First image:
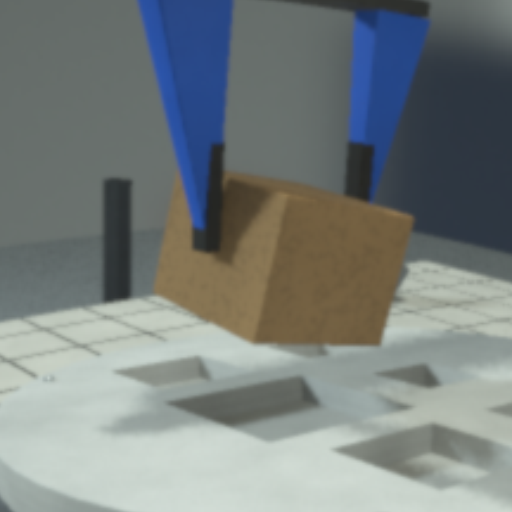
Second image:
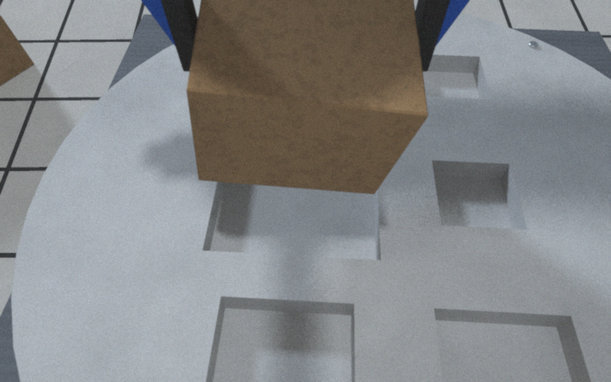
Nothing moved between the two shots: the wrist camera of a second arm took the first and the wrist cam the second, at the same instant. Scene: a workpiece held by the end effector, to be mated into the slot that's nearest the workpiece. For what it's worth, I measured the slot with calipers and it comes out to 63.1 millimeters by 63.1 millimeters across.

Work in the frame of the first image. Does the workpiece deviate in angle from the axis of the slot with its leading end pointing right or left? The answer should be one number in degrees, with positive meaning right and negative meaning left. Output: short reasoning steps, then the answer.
Leading end at (266, 319)
30 mm back along its center line: (285, 235)
If it were straight, that would be at (264, 232)
The difference has a component of 20.8 px right
At about 2.97 px/mm, that's 20.8 / 2.97 = 7.0 mm
Its back end leans asin(7.0 / 30) = 13° that way, so its leading end points left
Answer: -13

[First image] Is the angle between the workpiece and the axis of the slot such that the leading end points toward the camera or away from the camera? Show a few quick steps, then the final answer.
If it were straight, the workpiece would be seen about 81° from end-on
It's seen about 78° from end-on
Its back end leans 81 - 78 = 3° toward the camera, so its leading end points away from the camera
Answer: Away

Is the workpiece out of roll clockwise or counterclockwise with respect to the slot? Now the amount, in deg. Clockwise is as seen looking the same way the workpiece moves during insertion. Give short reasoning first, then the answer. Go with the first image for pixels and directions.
Across its leading end, its midline runs from (199, 317) to (325, 321)
Matched to the slot, that would run from (196, 316) to (328, 322)
So it's rolled about 3° counterclockwise
Answer: 3° counterclockwise

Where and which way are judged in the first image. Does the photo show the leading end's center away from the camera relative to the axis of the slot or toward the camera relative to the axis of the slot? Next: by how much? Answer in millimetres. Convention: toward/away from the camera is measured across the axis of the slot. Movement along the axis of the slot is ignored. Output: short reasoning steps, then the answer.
The first image: leading end at (266, 319), slot at (287, 404)
The second image: leading end at (291, 115), slot at (297, 184)
Let g be the gap along the axis, d the offset away from the first image's camera, and s the offset to the right in the first image
s ≈ -6.9 mm
In the first image it looks 29.5 mm out along the axis: 0.97 g + 0.26 d = 29.5
In the second image it looks -1.8 mm across the axis (right is positive): 0.66 d + 0.75 s = -1.8
Solving: g = 29.0 mm, d = 5.1 mm
Answer: 5.1 mm away

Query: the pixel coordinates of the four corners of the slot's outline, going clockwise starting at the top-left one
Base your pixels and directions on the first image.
(163, 402), (301, 375), (416, 407), (269, 442)

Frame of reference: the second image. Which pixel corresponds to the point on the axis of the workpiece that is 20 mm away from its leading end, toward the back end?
(298, 78)

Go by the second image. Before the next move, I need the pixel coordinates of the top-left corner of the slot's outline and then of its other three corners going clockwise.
(230, 123), (374, 130), (380, 260), (202, 250)

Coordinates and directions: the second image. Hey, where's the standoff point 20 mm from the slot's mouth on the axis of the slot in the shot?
(296, 150)

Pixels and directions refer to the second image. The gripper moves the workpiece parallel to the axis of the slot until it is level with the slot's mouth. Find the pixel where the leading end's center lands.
(292, 167)

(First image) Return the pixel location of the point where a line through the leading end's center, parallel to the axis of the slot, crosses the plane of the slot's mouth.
(267, 400)

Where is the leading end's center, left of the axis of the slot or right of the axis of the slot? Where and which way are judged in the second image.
Left

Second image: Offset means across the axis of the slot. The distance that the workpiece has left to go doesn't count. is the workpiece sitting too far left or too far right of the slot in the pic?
too far left
